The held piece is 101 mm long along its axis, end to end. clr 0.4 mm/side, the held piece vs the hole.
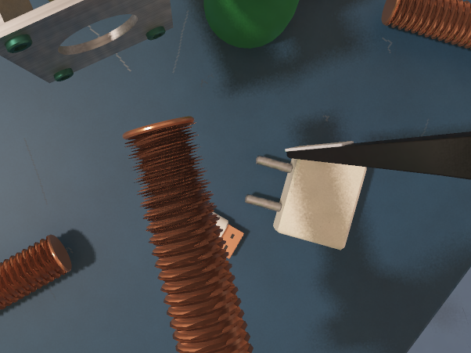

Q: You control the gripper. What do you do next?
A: Tilt the held piece's rear end 10.0 degrees to the right, pivoting on its tip. Move the held piece 4.3 mm to the left and 8.6 mm nearer to the camera. Then guide it straight in.
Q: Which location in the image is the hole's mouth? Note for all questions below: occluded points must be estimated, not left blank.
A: [98, 35]
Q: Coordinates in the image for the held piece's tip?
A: [157, 125]
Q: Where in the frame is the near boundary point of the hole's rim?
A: [92, 23]
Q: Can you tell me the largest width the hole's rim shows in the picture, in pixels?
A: 86
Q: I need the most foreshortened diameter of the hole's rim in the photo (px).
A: 24
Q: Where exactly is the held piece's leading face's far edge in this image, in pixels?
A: [158, 127]
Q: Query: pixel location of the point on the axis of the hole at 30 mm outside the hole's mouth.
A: [148, 147]
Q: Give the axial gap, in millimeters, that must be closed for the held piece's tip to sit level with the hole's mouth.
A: 25.1 mm
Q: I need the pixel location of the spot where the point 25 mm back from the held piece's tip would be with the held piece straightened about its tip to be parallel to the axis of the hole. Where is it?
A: [197, 212]
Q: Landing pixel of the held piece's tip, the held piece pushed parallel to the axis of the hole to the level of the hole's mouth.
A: [117, 36]
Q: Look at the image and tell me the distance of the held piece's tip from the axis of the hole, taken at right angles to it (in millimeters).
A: 9.6
